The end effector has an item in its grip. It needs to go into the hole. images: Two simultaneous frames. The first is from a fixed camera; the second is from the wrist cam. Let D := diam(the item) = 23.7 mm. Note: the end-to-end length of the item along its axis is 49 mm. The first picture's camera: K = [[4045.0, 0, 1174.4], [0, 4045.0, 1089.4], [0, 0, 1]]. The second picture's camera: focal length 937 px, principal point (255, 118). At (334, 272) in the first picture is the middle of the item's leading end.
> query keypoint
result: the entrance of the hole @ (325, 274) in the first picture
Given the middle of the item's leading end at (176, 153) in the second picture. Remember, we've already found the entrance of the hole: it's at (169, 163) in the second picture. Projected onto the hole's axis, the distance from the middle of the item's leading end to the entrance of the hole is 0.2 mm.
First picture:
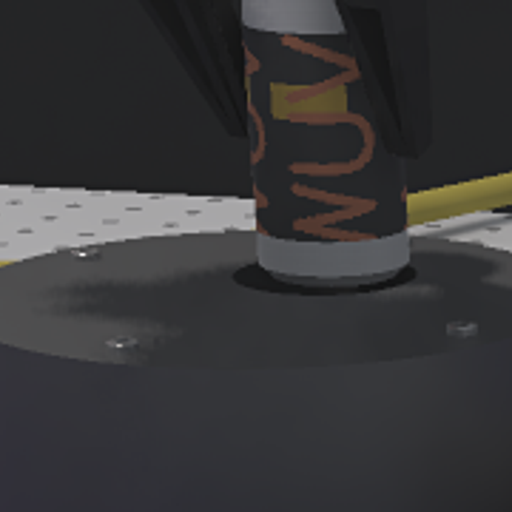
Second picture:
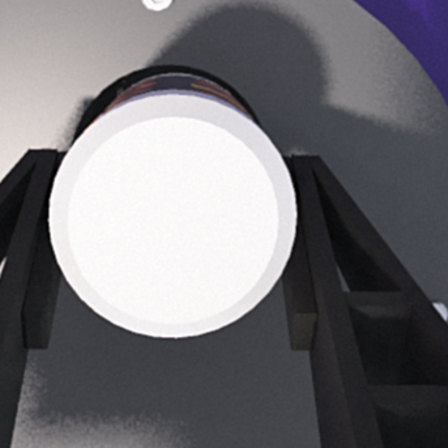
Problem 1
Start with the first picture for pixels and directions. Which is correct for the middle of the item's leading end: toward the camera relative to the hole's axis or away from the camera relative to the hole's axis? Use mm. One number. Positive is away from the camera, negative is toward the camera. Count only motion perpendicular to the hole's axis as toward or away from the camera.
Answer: +1

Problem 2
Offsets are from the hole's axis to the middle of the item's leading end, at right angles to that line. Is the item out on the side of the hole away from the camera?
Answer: Yes

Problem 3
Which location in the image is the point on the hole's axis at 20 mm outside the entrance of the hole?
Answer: (317, 149)

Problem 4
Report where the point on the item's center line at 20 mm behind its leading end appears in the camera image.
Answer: (327, 147)

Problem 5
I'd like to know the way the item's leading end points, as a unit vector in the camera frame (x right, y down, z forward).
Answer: [-0.03, 0.91, 0.40]

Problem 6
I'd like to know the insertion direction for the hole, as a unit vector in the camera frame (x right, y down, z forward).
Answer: [-0.03, 0.91, 0.41]

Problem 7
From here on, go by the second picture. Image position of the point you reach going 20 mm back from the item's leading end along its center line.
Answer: (175, 174)

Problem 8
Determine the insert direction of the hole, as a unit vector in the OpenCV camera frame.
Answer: [-0.08, -0.09, 0.99]

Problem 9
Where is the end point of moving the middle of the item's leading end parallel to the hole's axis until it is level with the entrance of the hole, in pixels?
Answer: (176, 153)

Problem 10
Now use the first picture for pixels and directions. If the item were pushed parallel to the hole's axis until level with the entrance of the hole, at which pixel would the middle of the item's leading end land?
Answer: (334, 273)
